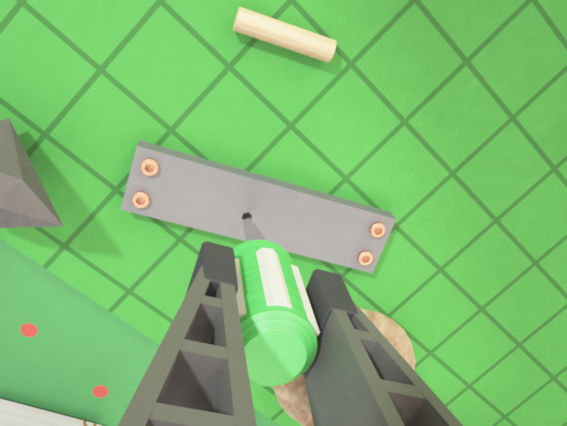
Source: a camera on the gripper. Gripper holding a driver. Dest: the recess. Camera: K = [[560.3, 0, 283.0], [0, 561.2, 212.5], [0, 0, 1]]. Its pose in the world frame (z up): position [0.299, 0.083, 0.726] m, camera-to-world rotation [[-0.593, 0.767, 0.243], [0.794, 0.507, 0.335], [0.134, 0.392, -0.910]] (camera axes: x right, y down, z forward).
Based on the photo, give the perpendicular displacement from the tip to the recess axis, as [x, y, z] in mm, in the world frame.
[-0.1, 0.1, 0.0]
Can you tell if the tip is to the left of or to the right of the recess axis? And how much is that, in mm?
0.1 mm left
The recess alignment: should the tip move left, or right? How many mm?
0.1 mm right
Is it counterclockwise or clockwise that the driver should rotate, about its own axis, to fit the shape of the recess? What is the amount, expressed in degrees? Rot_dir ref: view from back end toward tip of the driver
Hard to tell from this view: probably between 23° clockwise and 5° counterclockwise. I'd look again from closer, or from another side.
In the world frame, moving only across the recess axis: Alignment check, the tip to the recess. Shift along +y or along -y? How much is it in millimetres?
0.1 mm +y
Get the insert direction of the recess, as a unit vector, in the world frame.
[0.00, 0.00, -1.00]
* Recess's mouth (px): [246, 217]
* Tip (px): [247, 222]
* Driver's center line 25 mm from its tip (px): [254, 256]
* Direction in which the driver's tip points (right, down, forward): [-0.14, -0.39, 0.91]
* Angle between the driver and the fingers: 0°
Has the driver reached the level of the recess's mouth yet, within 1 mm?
No
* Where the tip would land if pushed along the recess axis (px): [246, 217]
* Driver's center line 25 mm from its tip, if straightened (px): [253, 256]
